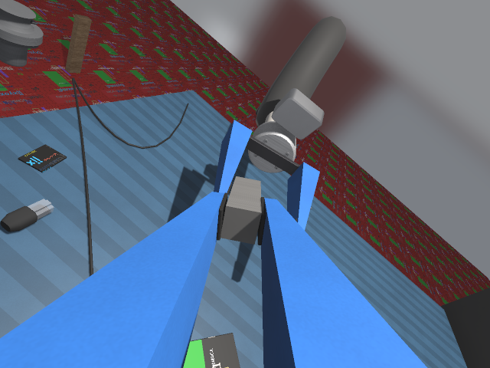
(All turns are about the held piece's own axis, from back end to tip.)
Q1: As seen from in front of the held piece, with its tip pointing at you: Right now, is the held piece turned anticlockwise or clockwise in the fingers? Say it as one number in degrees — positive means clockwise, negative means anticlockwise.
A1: -4
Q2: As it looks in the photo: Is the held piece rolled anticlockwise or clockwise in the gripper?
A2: clockwise
